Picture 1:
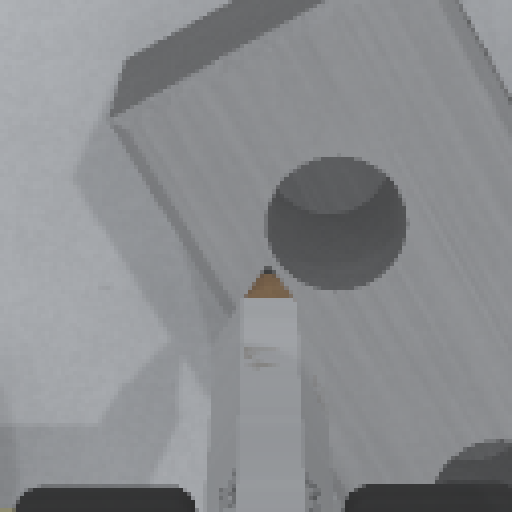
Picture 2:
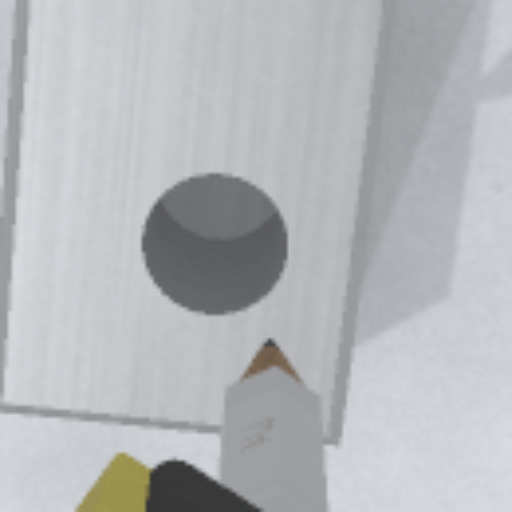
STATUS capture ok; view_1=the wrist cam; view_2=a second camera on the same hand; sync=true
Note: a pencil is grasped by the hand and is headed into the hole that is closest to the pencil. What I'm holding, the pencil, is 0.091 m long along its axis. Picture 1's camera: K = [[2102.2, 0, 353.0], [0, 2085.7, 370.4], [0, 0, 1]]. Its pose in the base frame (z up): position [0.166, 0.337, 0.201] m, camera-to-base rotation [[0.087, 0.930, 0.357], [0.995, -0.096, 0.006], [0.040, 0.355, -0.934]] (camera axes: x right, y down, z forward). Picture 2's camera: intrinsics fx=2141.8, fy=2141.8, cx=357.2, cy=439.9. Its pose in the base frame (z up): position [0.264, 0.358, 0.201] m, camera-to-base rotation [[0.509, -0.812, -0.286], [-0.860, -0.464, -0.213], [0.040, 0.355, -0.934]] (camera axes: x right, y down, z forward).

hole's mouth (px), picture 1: (336, 224)
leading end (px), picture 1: (268, 271)
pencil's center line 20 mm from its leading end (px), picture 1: (268, 357)
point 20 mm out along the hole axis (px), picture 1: (345, 297)
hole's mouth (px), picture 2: (215, 245)
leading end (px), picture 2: (269, 343)
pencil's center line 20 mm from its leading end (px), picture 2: (270, 432)
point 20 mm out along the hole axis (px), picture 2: (209, 316)
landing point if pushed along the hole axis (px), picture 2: (269, 289)
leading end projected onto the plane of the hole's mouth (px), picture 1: (267, 219)

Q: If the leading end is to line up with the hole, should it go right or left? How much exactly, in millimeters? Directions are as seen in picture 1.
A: 6 mm right

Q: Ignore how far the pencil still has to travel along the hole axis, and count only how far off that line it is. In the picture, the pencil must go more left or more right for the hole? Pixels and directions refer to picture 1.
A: More right

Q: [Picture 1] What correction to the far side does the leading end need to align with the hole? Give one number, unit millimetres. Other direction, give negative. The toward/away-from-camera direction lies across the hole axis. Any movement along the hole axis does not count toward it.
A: 1

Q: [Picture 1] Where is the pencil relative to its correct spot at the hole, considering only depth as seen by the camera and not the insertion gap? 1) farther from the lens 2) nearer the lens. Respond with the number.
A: 2

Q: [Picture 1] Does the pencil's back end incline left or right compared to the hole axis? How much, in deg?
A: 0°
